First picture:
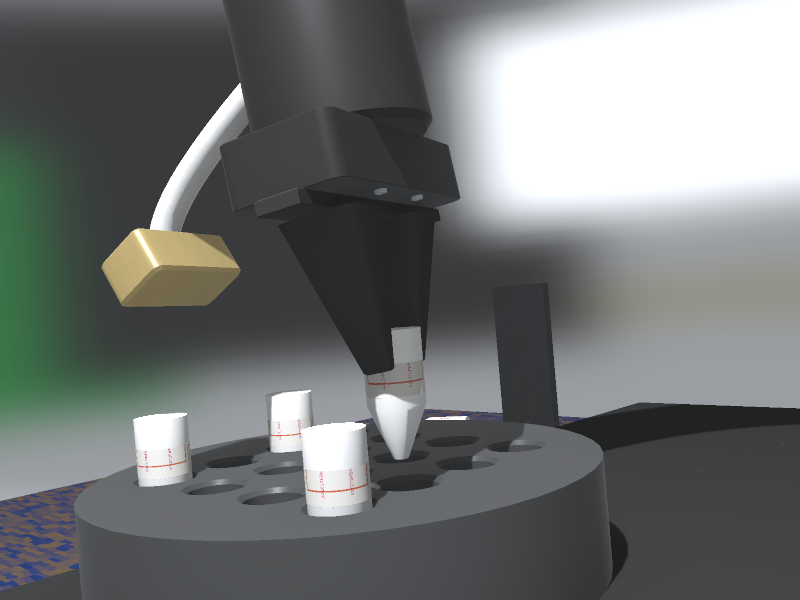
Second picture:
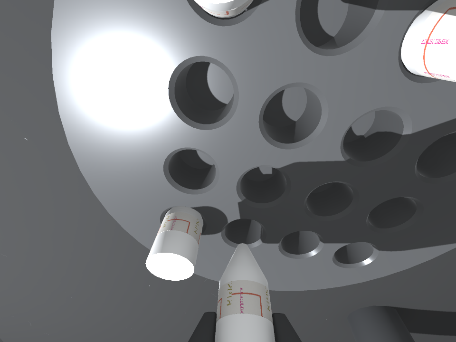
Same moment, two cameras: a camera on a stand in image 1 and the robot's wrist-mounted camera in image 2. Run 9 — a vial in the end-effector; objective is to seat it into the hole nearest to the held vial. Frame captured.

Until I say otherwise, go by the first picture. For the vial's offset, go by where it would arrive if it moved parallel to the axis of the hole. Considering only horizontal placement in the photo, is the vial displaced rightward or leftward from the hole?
It's displaced leftward.

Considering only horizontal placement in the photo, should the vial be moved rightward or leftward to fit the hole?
It should be moved rightward.

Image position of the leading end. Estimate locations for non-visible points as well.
(401, 458)

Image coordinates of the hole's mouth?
(408, 482)

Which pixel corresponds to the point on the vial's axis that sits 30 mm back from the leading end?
(395, 384)

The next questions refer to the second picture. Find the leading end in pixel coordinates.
(242, 246)

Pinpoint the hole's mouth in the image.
(243, 234)

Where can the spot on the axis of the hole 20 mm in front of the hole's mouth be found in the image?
(244, 263)

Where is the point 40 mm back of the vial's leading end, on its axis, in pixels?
(244, 327)

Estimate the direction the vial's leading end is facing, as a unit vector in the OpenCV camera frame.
[0.04, -0.54, 0.84]

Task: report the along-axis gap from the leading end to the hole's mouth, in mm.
10.2 mm

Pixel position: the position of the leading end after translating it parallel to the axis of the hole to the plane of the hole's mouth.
(242, 232)

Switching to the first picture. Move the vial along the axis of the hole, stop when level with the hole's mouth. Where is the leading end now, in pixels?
(403, 482)
